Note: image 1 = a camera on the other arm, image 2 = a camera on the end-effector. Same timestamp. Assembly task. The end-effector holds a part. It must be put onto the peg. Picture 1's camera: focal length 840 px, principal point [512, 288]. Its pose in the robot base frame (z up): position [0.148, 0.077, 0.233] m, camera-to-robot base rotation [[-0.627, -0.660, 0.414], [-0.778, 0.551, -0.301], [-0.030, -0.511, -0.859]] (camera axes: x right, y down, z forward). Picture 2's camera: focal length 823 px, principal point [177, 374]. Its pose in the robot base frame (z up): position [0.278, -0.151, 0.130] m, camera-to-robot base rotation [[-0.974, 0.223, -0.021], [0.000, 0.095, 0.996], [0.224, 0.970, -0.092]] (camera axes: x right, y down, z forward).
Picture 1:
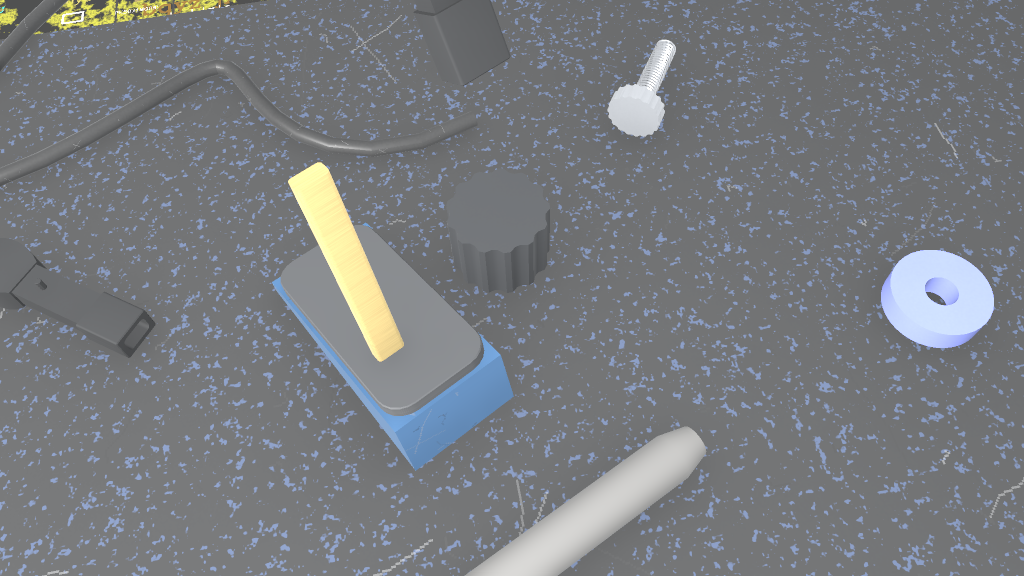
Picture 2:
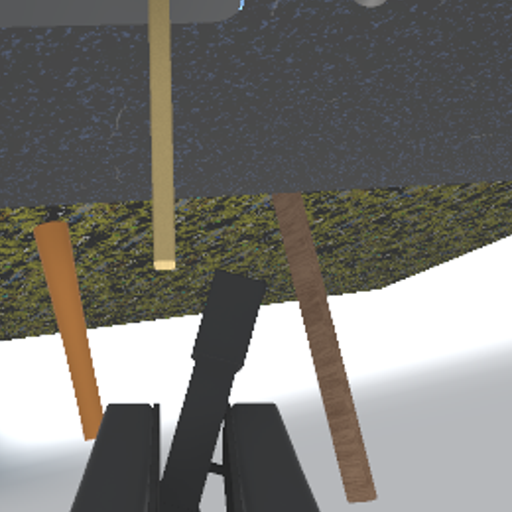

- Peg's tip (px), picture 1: [308, 176]
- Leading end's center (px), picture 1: [476, 69]
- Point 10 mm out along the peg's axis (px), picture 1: [292, 141]
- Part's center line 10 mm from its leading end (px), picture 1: [459, 25]
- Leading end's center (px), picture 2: [238, 282]
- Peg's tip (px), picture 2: [164, 265]
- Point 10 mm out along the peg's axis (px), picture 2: [165, 306]
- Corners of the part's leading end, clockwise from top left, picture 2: [215, 267], [267, 282], [259, 296], [212, 282]
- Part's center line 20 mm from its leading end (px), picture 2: [210, 383]
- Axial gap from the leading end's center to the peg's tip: 13 mm
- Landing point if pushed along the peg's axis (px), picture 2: [236, 216]
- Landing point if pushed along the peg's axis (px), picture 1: [486, 115]

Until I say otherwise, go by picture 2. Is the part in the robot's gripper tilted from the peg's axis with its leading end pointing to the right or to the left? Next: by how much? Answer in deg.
17° right

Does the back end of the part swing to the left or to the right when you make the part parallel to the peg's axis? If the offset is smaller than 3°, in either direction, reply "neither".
Right

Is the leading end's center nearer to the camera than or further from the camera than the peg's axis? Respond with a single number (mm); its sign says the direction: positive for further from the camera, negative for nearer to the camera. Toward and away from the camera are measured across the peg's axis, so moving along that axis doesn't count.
-40

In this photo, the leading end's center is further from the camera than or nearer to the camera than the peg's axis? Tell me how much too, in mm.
40 mm nearer

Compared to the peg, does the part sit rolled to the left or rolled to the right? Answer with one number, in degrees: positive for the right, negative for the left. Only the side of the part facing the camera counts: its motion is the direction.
0

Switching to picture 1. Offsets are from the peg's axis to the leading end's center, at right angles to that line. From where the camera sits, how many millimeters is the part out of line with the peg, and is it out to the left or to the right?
42 mm, to the right

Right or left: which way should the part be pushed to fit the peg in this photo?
It should be pushed to the left.
